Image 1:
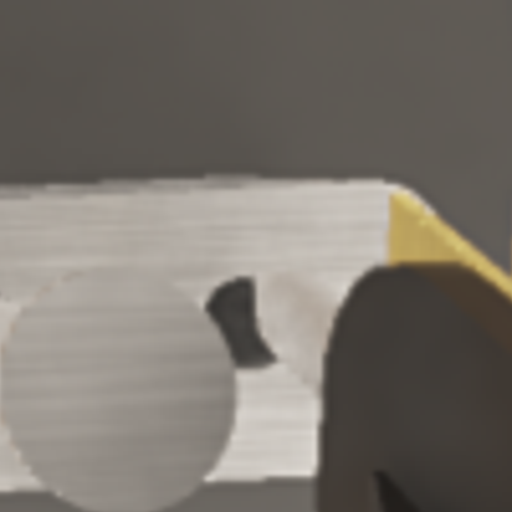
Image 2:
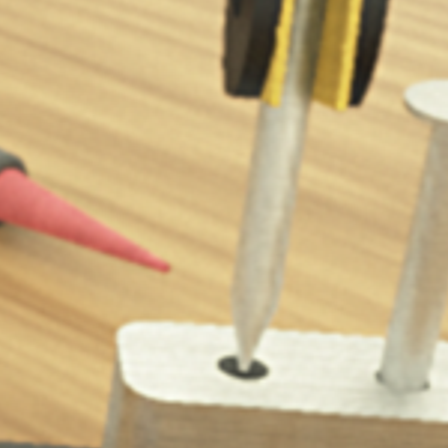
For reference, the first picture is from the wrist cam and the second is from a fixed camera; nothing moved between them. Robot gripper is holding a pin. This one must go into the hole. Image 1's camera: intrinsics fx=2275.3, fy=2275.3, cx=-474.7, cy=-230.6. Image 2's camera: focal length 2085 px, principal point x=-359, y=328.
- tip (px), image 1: x=260, y=273
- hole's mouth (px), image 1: x=247, y=323
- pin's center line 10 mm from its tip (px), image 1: x=315, y=329
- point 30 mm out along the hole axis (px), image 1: x=449, y=369
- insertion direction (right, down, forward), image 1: [-0.01, 0.17, 0.99]
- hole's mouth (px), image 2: x=243, y=367
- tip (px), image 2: x=243, y=370
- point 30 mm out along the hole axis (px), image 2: x=289, y=109
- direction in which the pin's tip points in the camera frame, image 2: [-0.08, 0.97, 0.24]
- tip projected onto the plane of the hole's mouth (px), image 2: x=241, y=381
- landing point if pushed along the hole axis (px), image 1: x=252, y=272
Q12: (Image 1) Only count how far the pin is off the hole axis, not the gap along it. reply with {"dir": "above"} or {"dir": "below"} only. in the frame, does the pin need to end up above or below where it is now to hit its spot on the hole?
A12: {"dir": "below"}
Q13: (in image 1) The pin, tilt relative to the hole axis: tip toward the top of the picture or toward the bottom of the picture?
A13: up
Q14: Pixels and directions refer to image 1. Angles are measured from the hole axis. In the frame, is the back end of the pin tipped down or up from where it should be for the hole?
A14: down
